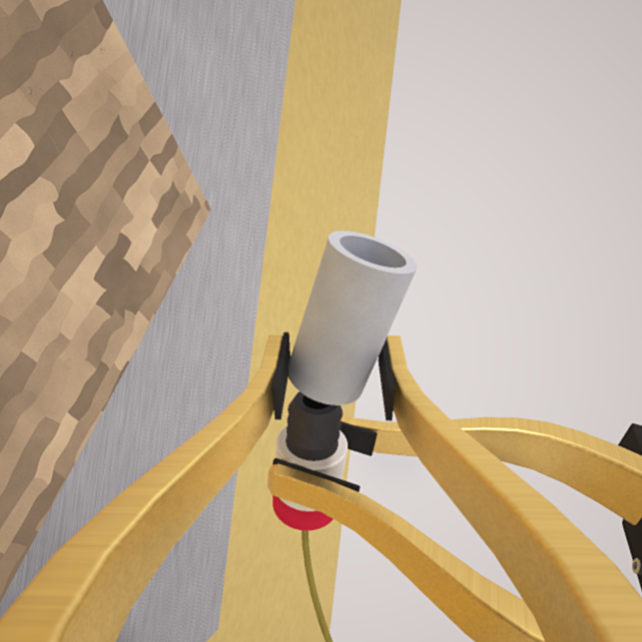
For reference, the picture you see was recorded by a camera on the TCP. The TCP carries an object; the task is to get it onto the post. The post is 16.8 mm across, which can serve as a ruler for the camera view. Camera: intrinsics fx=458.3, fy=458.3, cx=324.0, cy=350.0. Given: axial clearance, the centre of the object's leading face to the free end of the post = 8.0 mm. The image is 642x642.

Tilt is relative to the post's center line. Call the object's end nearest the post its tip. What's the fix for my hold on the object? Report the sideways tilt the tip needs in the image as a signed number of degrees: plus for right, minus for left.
12°

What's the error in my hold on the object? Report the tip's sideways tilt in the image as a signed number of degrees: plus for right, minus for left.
-12°

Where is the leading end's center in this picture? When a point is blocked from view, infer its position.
(324, 379)

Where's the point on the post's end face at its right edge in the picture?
(338, 402)

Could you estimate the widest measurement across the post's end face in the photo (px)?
44 px

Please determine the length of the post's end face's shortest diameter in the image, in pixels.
27 px

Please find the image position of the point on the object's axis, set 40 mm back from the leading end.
(372, 252)

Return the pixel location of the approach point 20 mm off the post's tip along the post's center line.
(322, 343)

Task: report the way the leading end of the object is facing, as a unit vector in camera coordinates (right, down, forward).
[-0.29, 0.80, 0.52]

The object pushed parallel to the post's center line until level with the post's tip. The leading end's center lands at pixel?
(322, 400)
